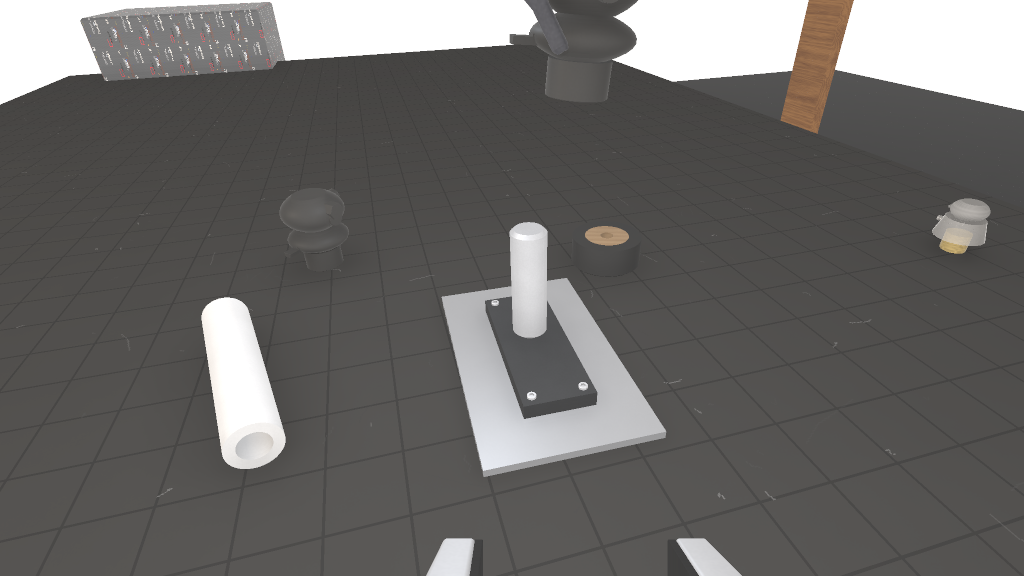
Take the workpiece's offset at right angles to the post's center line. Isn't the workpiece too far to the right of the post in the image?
Yes

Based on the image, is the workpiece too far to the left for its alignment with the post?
No

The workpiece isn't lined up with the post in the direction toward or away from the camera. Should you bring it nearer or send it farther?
Farther

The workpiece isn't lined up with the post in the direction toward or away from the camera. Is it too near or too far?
Too near

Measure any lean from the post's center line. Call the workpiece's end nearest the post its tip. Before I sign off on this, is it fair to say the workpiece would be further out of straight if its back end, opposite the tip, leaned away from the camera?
Yes

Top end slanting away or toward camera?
away

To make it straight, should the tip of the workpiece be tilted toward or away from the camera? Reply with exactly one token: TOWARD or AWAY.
AWAY

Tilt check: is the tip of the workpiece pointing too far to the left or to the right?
left
